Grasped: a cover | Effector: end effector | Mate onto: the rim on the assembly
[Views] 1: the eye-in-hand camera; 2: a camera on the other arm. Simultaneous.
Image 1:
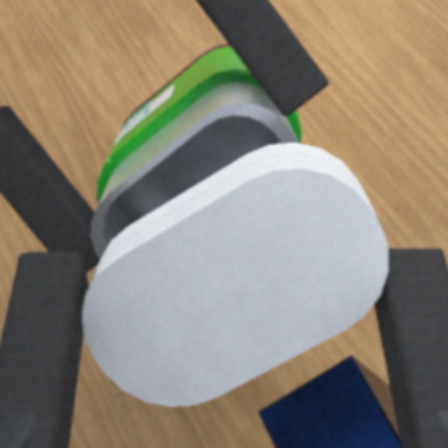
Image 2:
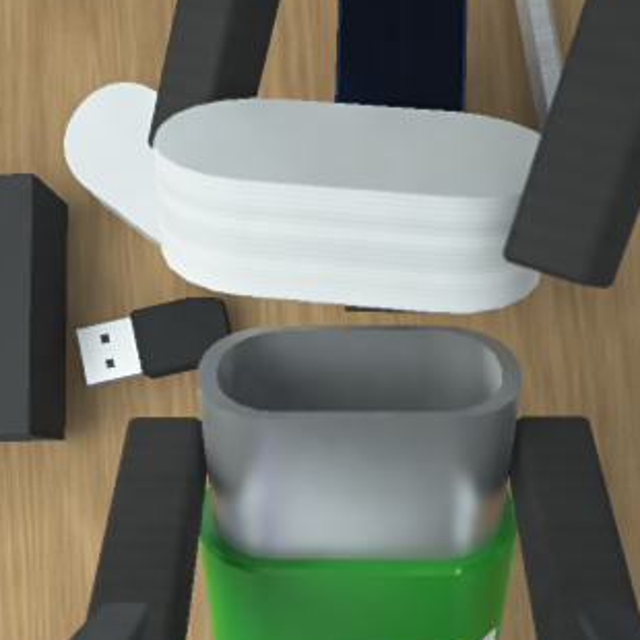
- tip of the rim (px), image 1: x=195, y=201
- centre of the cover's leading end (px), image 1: x=231, y=258
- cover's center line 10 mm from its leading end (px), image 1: x=231, y=288
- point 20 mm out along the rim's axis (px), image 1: x=192, y=246
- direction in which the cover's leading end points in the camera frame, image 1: [0.05, -0.39, 0.92]
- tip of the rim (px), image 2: x=358, y=368
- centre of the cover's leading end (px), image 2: x=351, y=252
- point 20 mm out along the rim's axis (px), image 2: x=361, y=198
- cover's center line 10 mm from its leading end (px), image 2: x=356, y=164
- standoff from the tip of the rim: 10.4 mm
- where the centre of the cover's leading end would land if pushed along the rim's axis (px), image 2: x=350, y=332
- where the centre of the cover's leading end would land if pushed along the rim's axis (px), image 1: x=230, y=234
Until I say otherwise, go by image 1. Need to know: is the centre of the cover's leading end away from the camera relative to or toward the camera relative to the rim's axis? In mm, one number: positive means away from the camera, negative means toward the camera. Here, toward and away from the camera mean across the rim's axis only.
5.5
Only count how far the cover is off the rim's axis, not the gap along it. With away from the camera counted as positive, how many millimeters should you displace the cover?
-5.5 mm
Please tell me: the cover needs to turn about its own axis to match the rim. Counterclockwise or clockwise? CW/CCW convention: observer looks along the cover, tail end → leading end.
counterclockwise
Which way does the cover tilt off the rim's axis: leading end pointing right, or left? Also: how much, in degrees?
2.0° right
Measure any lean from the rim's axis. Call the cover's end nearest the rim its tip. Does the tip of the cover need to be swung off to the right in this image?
No.
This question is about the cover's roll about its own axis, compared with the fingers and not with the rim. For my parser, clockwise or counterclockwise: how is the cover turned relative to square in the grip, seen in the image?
counterclockwise
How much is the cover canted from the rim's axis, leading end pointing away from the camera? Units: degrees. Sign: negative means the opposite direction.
-1.4
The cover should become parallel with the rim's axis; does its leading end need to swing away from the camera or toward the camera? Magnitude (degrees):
1.4° away
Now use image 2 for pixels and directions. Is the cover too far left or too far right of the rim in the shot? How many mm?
Left, 1.0 mm
